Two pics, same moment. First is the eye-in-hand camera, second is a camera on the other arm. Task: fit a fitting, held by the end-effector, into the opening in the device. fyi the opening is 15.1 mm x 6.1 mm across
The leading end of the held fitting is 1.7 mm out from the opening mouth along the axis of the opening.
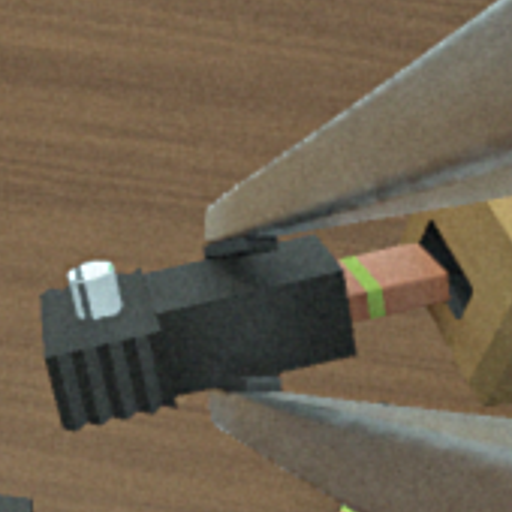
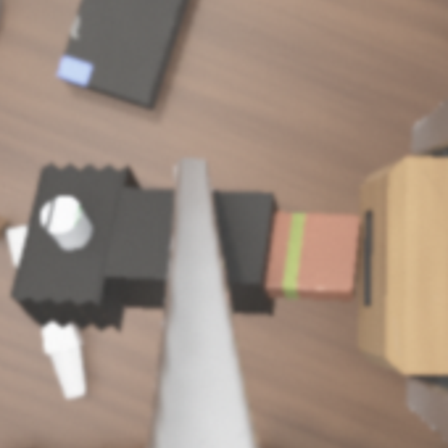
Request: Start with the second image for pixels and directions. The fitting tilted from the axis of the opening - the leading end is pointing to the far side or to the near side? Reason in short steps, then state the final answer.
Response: If it were straight, the fitting would be seen about 79° from end-on
It's seen about 97° from end-on
Its rear end leans 97 - 79 = 18° to the far side, so its leading end points to the near side
Answer: near side
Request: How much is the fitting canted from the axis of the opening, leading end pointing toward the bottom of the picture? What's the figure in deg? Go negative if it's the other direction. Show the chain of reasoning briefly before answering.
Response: Leading end at (357, 258)
50 mm back along its center line: (53, 245)
If it were straight, that would be at (26, 253)
The difference has a component of 8.4 px toward the top of the picture
At about 6.41 px/mm, that's 8.4 / 6.41 = 1.3 mm
Its rear end leans asin(1.3 / 50) = 1° that way, so its leading end points toward the bottom of the picture
Answer: 1
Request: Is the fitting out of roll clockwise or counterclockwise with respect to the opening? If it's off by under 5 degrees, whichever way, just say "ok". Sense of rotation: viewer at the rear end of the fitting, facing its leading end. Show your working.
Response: Across its leading end, its midline runs from (353, 295) to (360, 222)
Matched to the opening, that would run from (355, 298) to (359, 217)
So it's rolled about 25° counterclockwise
Answer: counterclockwise
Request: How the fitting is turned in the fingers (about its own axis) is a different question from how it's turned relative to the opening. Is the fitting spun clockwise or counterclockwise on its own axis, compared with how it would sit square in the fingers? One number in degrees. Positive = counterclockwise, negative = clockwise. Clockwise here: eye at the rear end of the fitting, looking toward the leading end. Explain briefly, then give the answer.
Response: Across its leading end, its midline runs from (353, 295) to (360, 222)
Square in the fingers, that would run from (352, 286) to (361, 231)
So it's rolled about 22° clockwise
Answer: -22
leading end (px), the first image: (432, 270)
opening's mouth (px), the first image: (444, 268)
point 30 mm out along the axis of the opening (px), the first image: (233, 273)
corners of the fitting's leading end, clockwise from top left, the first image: (415, 242), (446, 272), (450, 300), (419, 269)
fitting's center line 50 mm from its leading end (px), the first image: (70, 353)
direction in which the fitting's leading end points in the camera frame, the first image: [0.97, -0.23, -0.05]
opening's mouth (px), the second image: (368, 258)
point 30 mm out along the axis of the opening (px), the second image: (173, 255)
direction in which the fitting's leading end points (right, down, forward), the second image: [0.98, 0.05, -0.18]
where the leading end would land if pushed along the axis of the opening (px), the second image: (367, 258)
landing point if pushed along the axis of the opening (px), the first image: (443, 270)
